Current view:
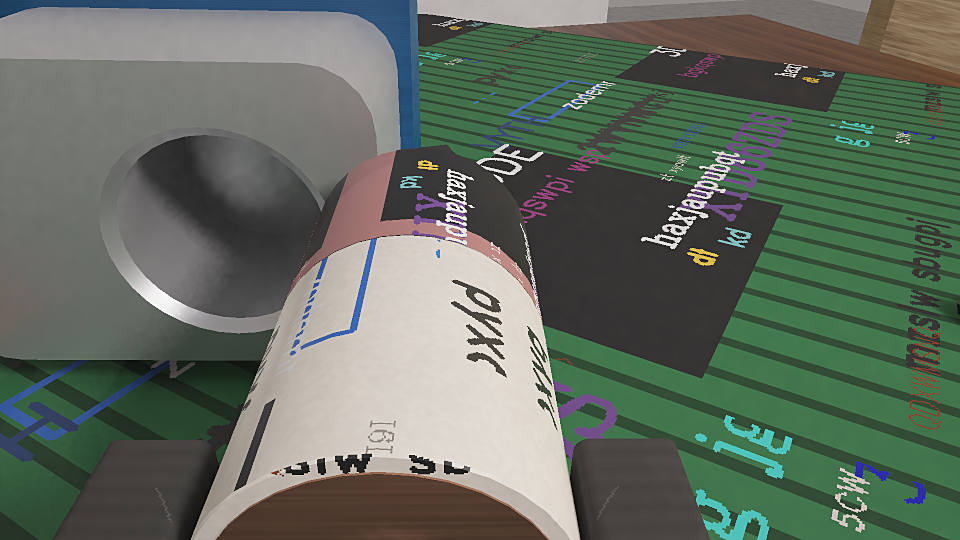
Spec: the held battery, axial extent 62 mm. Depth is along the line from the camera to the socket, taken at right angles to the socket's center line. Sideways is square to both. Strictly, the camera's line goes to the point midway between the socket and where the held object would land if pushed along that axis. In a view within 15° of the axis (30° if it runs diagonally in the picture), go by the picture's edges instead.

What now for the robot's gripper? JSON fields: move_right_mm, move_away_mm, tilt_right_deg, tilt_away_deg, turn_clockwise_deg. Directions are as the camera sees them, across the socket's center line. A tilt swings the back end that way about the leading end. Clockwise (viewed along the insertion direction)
{"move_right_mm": -30.5, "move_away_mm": 16.9, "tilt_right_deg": 0, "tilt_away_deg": 0, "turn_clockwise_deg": 0}
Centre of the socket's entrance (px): (220, 239)
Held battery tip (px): (422, 246)
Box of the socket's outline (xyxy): [112, 140, 325, 323]
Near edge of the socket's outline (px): (247, 149)
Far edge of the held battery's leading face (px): (385, 324)
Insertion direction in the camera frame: [-0.02, -0.51, 0.86]
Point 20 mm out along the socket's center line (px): (178, 304)
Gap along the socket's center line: 8.0 mm
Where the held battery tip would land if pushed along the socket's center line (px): (425, 223)
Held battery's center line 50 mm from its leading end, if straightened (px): (394, 498)
